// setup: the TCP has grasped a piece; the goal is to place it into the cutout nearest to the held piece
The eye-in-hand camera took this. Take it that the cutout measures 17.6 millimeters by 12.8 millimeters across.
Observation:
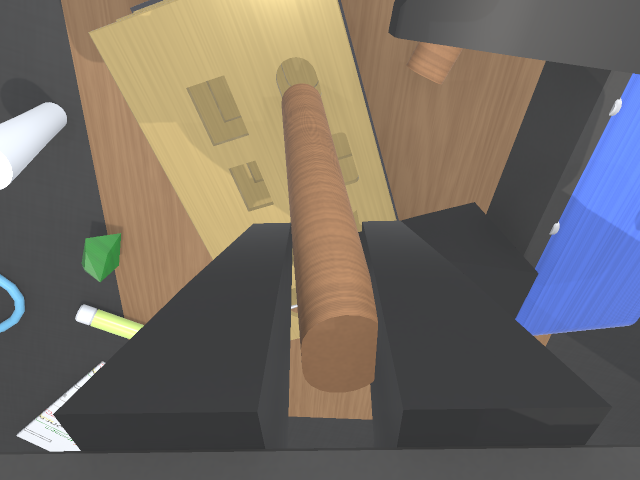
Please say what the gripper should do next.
Tilt the piece's tail end 5° to the left and 3° nearer to the camera, pivoting on its tip. Twist it 16° anticlockwise, as seen from its tail end. Shift the piece 1.6 mm to the left and 4.8 mm nearer to the camera. Then push it straight in.
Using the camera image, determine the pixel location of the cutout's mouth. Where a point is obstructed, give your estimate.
(298, 85)
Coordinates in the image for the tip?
(302, 111)
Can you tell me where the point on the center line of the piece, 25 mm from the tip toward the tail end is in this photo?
(308, 146)
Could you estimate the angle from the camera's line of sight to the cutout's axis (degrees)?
15
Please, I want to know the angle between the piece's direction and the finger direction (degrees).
7
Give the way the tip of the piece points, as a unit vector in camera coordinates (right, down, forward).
[-0.09, -0.59, 0.80]
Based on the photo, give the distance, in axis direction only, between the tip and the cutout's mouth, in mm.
9.7
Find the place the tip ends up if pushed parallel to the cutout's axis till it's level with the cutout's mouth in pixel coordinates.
(302, 101)
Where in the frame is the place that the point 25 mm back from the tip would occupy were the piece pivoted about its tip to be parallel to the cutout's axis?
(300, 141)
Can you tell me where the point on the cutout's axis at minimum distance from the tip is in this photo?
(297, 94)
